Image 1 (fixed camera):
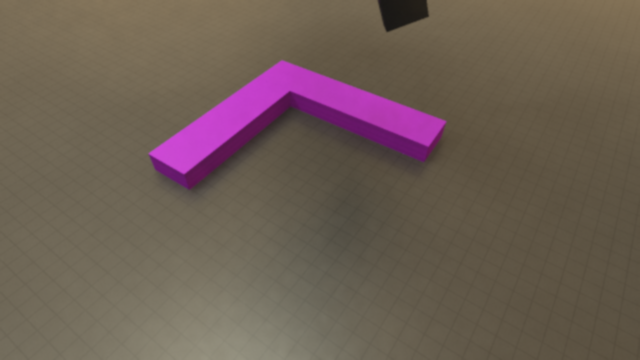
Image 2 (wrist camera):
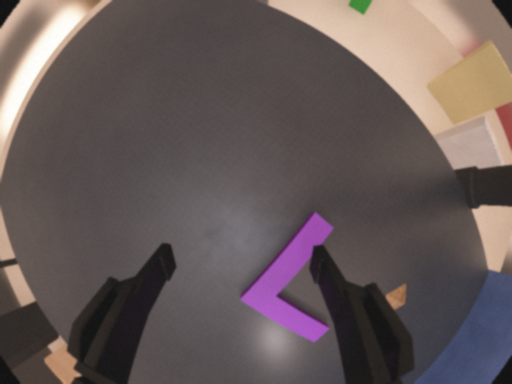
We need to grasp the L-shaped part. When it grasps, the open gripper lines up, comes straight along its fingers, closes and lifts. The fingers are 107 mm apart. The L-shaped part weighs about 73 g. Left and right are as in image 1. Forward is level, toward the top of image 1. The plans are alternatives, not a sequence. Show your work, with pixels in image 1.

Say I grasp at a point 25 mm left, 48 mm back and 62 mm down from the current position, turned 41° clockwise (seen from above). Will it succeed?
Open fingertips: [294, 149] and [381, 70]
Their height above the table: 7 mm
Way in: clear.
The fingers overlap it by 10 mm from their tips.
Width at the pads: 28 mm
Once gripped, the pads press on it head-on.
Weight: about 73 g
Center of mass: [297, 114]
The pads can hold that.
Answer: Yes

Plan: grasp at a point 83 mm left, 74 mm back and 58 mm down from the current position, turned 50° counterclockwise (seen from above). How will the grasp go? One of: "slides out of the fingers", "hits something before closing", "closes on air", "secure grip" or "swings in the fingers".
Open fingertips: [188, 95] and [321, 158]
Their height above the table: 11 mm
Way in: clear.
The fingers overlap it by 6 mm from their tips.
Width at the pads: 29 mm
Once gripped, the pads press on it about 10° from head-on.
Weight: about 73 g
Center of mass: [297, 114]
The pads can hold that.
Answer: secure grip

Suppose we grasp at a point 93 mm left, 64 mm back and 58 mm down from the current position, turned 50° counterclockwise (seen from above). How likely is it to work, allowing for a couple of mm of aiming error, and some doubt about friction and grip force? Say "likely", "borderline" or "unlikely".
Open fingertips: [177, 86] and [304, 146]
Their height above the table: 11 mm
Way in: clear.
The fingers overlap it by 6 mm from their tips.
Width at the pads: 28 mm
Once gripped, the pads press on it head-on.
Weight: about 73 g
Center of mass: [297, 114]
The pads can hold that.
Answer: likely

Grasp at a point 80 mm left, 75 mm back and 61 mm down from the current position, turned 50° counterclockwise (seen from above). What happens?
Open fingertips: [193, 99] and [326, 163]
Their height above the table: 9 mm
Way in: clear.
The fingers overlap it by 9 mm from their tips.
Width at the pads: 30 mm
Once gripped, the pads press on it head-on.
Weight: about 73 g
Center of mass: [297, 114]
The pads can hold that.
Answer: It's held firmly, and lifts cleanly.

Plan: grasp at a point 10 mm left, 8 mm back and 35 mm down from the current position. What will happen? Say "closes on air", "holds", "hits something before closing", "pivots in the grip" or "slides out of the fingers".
Open fingertips: [351, 5] and [379, 80]
Their height above the table: 35 mm
Way in: clear.
Between the pads: nothing. They close 19 mm short of it.
Answer: closes on air

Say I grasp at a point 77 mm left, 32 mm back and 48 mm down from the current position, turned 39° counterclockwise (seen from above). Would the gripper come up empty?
Open fingertips: [217, 45] and [320, 107]
Their height above the table: 21 mm
Way in: clear.
Between the pads: nothing. They close 4 mm short of it.
Answer: Yes

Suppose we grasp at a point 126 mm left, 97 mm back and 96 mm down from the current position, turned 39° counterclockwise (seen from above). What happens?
Open fingertips: [145, 151] and [236, 241]
Their height above the table: -27 mm
Way in: a finger hits the table at [201, 245].
Answer: A finger hits the table on the way in.
